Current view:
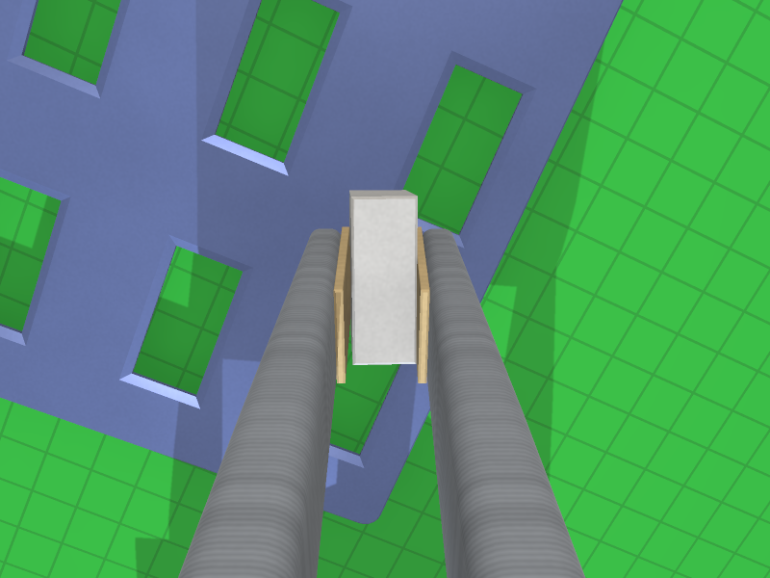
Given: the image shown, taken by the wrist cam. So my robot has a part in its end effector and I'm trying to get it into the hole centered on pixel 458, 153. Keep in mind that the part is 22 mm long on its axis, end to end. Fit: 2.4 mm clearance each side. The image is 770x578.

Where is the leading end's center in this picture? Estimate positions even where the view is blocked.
[377, 262]
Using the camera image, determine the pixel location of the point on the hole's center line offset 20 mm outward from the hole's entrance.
[471, 162]
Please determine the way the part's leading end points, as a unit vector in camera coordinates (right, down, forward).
[-0.06, -0.18, 0.98]
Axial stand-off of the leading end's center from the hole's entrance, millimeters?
Hard to tell when looking along the axis: roughly 9 to 25 mm. A side view would help.
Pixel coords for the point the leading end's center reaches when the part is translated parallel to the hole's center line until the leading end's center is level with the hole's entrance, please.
[376, 241]
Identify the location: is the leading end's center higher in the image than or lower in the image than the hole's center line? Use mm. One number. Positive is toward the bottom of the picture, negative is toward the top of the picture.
+19
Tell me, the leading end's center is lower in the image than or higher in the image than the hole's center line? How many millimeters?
19 mm lower
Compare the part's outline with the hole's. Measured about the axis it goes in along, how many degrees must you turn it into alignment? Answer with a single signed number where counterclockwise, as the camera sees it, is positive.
-23 degrees
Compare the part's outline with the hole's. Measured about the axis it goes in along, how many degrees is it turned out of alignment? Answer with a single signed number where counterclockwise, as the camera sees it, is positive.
+23 degrees
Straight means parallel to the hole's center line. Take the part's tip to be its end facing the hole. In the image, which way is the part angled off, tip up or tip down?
Tip down
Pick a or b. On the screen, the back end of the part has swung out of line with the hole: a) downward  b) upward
b
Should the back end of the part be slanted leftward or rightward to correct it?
It should be slanted leftward.
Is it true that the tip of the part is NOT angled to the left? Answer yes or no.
no
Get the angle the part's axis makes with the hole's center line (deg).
6
